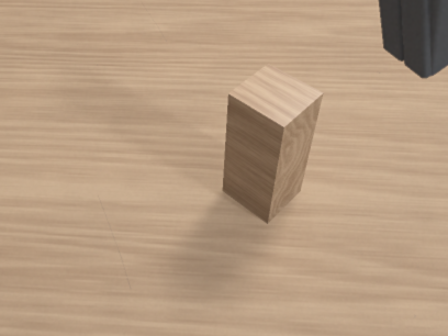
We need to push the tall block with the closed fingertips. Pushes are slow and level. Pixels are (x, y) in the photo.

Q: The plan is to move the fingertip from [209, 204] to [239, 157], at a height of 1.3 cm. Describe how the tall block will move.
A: It slides, and turns clockwise by about 55° (seen from above).
